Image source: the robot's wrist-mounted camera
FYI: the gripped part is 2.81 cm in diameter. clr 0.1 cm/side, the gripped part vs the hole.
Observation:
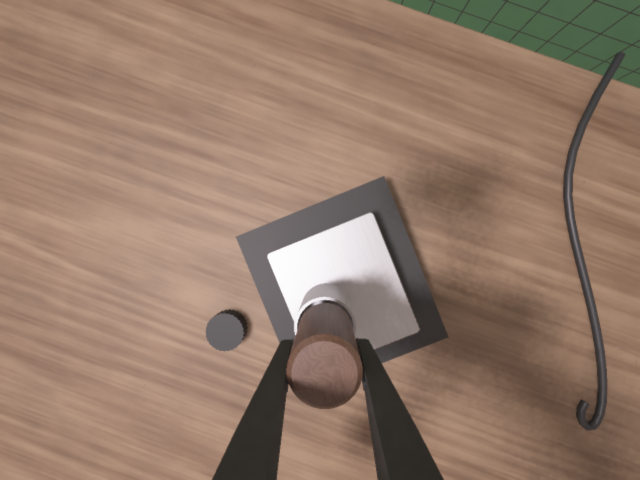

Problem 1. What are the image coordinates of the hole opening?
x=325, y=327
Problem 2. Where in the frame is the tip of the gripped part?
x=325, y=328
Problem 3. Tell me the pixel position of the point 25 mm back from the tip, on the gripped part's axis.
x=325, y=344
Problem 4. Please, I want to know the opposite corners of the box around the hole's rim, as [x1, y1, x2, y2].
[296, 299, 353, 355]
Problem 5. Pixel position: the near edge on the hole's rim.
x=325, y=299
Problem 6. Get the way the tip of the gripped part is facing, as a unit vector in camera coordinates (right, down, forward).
[0.02, -0.03, 1.00]
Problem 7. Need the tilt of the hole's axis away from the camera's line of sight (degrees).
17
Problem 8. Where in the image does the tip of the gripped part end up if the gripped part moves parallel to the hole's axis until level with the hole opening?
x=325, y=327
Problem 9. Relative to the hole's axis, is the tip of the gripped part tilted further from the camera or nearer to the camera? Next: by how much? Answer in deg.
0°
